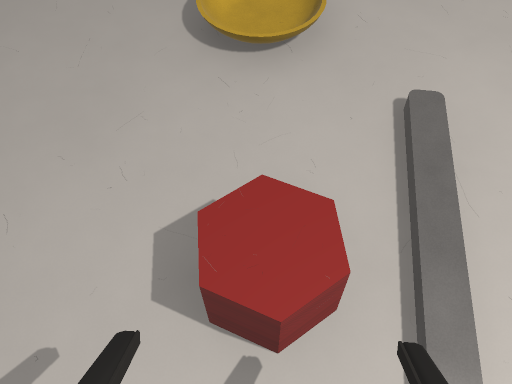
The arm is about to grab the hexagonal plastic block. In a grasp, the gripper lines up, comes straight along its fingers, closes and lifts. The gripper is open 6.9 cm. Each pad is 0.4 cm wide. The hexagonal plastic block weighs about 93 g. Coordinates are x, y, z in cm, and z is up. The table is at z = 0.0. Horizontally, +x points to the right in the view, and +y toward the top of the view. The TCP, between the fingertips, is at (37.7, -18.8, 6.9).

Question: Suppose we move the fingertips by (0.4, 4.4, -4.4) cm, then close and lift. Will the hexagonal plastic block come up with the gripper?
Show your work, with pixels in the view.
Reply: Open fingertips: (188, 261) and (360, 267)
Their height above the table: 2.6 cm
Way in: clear.
The fingers overlap it by 2.3 cm from their tips.
Width at the pads: 5.6 cm
Once gripped, the pads press on it head-on.
Weight: about 93 g
Center of mass: (269, 262)
The pads can hold that.
Answer: Yes.
